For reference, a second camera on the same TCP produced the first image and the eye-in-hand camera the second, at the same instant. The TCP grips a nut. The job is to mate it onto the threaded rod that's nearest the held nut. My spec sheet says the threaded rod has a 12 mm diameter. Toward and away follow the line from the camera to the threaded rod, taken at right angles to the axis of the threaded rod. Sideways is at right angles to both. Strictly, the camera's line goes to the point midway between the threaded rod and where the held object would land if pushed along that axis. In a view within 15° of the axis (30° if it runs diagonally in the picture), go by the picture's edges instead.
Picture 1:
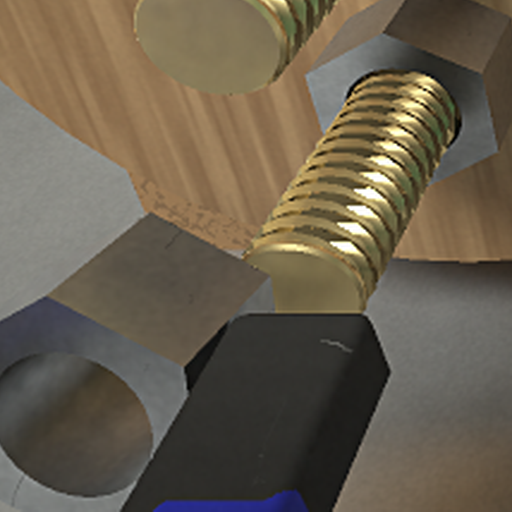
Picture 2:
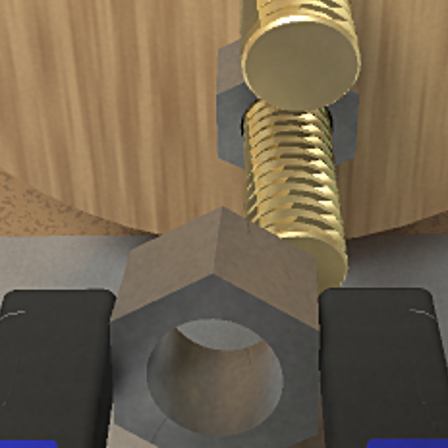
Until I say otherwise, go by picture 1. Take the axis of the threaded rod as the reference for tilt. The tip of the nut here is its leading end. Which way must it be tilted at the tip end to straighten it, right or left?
left
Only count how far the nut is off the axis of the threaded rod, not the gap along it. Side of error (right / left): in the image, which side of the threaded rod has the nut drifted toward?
Left
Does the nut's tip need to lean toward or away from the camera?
It needs to lean toward the camera.
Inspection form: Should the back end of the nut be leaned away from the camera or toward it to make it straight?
The back end should be leaned 8.9° away from the camera.
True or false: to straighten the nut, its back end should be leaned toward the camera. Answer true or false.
false
